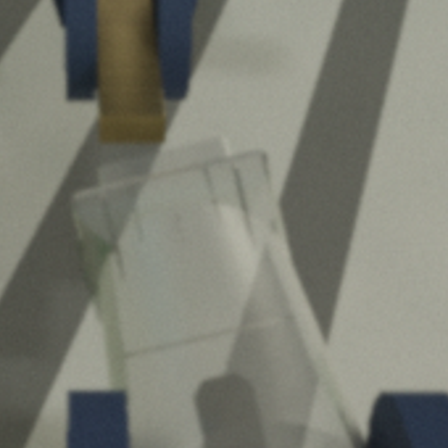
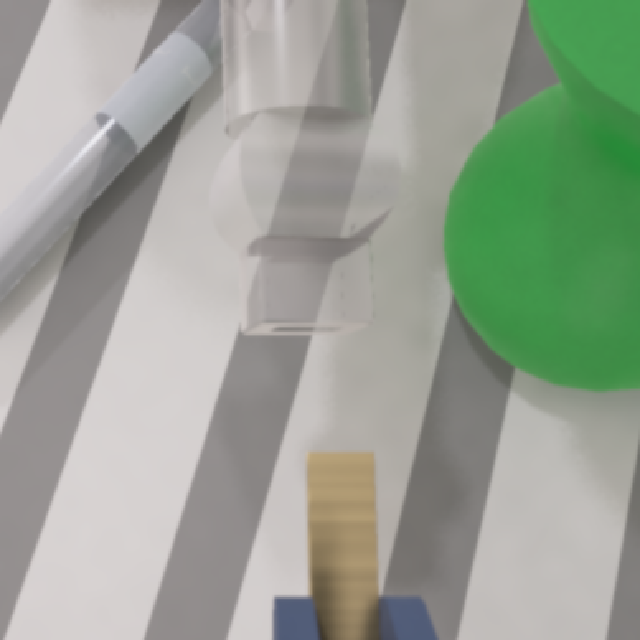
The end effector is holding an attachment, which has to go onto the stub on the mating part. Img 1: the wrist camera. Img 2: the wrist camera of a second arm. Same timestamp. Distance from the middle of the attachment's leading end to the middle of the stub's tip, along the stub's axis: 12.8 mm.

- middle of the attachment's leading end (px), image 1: (170,191)
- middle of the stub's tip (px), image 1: (132,130)
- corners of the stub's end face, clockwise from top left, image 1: (99,117), (166,117), (165,143), (98,144)
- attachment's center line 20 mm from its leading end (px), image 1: (193,280)
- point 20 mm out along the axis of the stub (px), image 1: (140,235)
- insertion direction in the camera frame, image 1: [0.02, -0.42, 0.91]
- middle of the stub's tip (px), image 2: (339,454)
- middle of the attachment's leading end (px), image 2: (306,329)
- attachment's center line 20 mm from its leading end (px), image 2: (298,136)
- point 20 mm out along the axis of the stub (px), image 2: (334,262)
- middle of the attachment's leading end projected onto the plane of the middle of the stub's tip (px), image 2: (308,454)
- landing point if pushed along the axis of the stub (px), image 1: (163,127)

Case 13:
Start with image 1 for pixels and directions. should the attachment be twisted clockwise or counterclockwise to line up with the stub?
clockwise

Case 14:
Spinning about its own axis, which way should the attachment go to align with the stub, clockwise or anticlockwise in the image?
It should go clockwise.

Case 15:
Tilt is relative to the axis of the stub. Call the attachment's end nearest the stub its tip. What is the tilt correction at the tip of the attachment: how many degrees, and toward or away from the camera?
9° toward the camera

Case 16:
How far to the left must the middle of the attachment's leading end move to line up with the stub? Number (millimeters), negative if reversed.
+3

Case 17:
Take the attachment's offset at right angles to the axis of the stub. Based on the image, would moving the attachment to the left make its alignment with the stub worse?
No

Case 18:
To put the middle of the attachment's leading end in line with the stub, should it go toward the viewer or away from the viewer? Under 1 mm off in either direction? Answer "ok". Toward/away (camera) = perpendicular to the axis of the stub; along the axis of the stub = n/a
ok

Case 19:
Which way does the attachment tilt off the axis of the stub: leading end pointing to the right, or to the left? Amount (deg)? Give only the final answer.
3 degrees left

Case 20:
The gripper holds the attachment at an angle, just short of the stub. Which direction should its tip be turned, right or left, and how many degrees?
Right, 3 degrees

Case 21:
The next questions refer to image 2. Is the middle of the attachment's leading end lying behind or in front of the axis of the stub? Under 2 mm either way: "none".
none

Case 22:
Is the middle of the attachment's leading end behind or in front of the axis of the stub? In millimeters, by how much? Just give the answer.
1 mm in front
